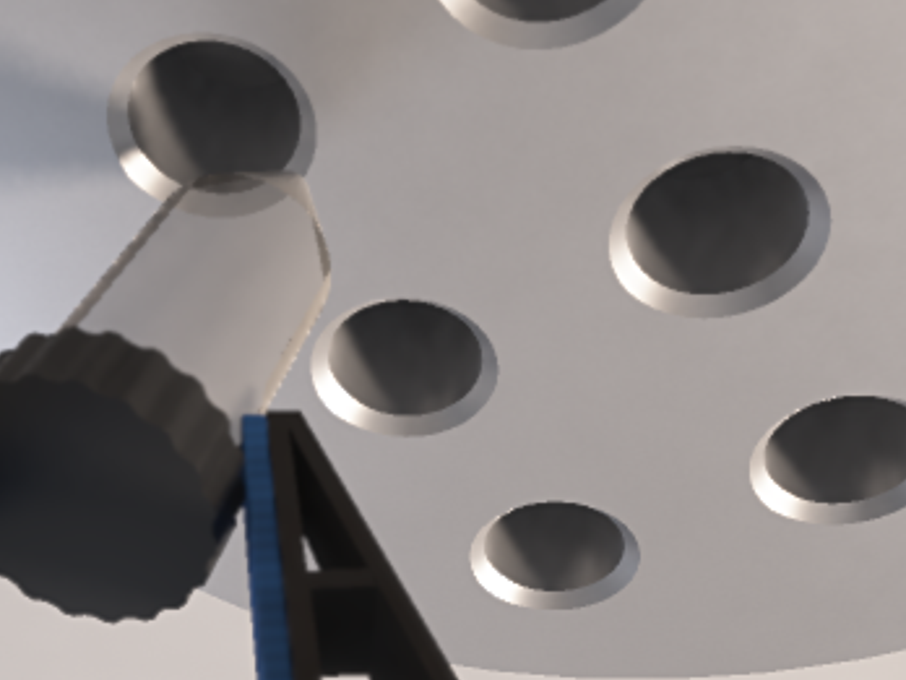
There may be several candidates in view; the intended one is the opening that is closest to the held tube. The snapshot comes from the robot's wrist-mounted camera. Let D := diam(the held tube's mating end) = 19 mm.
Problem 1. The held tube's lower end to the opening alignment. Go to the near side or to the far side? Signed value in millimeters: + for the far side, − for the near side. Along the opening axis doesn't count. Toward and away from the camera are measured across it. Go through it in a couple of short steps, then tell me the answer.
Leading end at (288, 190), opening at (211, 130)
Gap along the axis ≈ 7.0 mm
Pushed straight in, it lands at (295, 154)
Its miss has a component of 4.4 px to the far side
Scale that way ≈ 7.59 px/mm
Offset = 4.4 / 7.59 = 0.6 mm
So: -0.6
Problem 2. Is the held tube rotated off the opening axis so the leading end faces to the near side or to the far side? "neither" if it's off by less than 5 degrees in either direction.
far side
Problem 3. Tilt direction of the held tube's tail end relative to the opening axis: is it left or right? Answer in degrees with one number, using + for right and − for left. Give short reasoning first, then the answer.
Leading end at (288, 190)
50 mm back along its center line: (113, 446)
If it were straight, that would be at (223, 533)
The difference has a component of 126.6 px left
At about 12.02 px/mm, that's 126.6 / 12.02 = 10.5 mm
Its tail end leans asin(10.5 / 50) = 12° that way, so its leading end points right
So: -12
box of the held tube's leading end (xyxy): [267, 170, 309, 210]
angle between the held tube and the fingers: 22 degrees
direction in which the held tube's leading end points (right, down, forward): [0.31, -0.57, 0.76]
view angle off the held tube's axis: 30 degrees
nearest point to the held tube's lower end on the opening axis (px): (201, 165)
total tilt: 14 degrees
